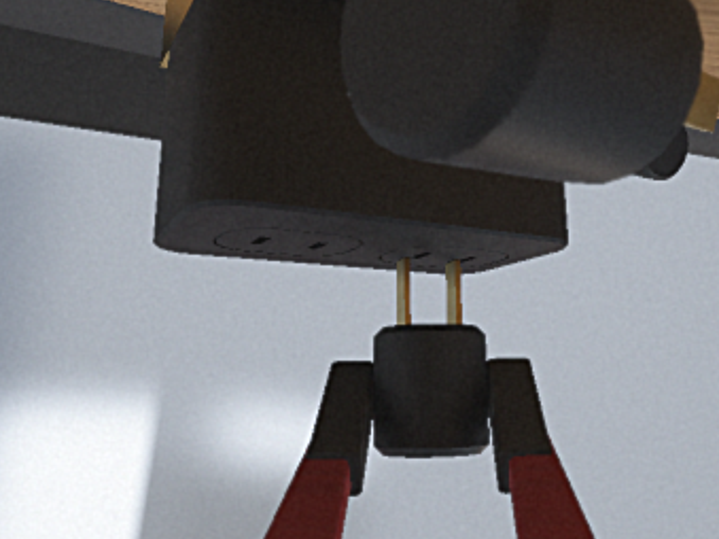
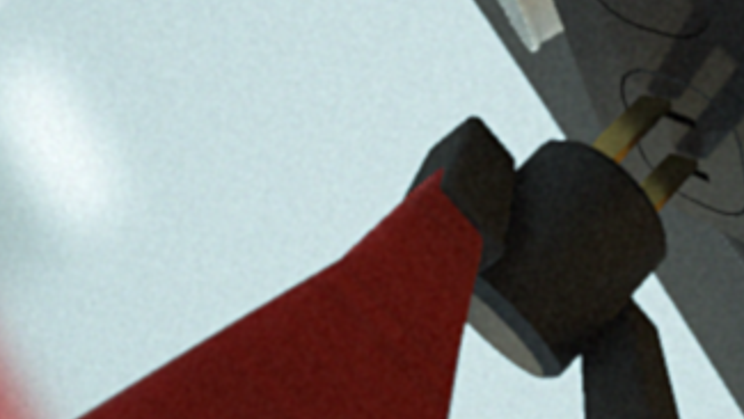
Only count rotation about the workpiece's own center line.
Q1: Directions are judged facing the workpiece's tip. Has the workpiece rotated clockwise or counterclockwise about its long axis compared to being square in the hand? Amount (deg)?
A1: Counterclockwise, 21°
